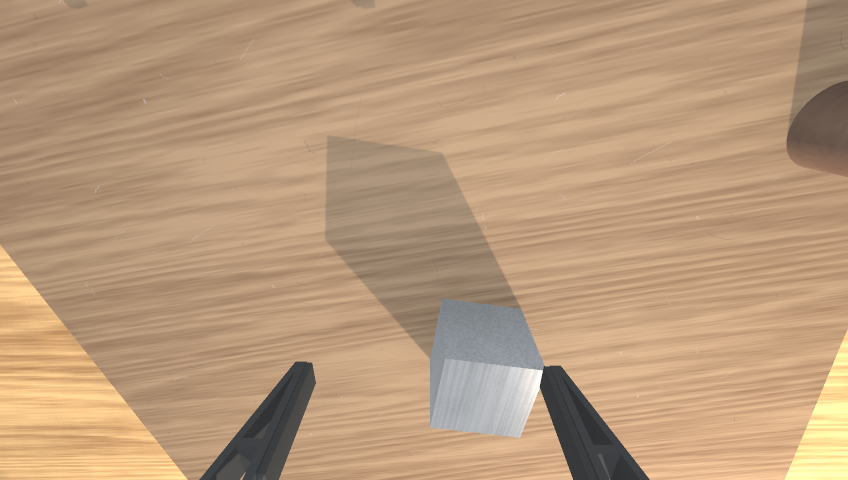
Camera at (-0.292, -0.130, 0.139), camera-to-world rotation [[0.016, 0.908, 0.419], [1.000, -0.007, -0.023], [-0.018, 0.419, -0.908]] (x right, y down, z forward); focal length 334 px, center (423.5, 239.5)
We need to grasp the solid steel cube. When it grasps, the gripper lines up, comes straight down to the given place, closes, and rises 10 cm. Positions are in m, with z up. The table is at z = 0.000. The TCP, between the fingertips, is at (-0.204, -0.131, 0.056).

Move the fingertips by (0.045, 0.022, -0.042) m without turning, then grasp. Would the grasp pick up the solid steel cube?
Yes.

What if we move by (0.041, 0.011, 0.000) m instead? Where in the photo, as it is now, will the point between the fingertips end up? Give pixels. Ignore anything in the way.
(456, 452)

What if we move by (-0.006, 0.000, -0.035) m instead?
(427, 299)

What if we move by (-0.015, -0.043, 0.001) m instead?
(290, 342)

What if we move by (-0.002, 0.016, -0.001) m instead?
(474, 368)

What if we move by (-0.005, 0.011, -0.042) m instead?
(451, 292)
